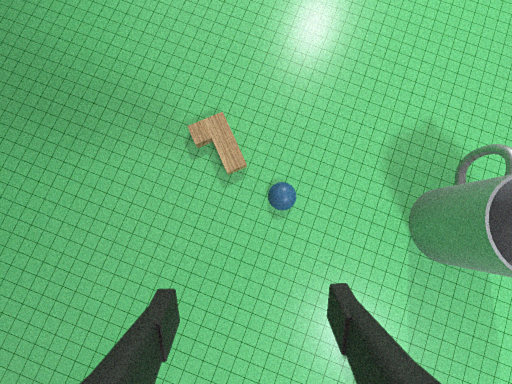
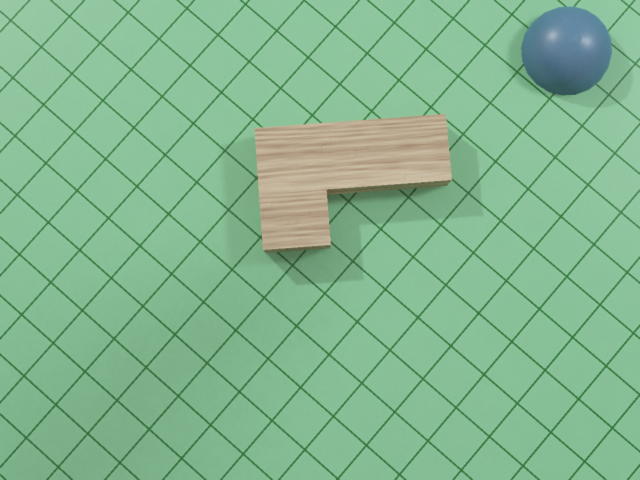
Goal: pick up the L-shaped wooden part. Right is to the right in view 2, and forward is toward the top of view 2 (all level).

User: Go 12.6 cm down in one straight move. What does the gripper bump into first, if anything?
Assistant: Nothing
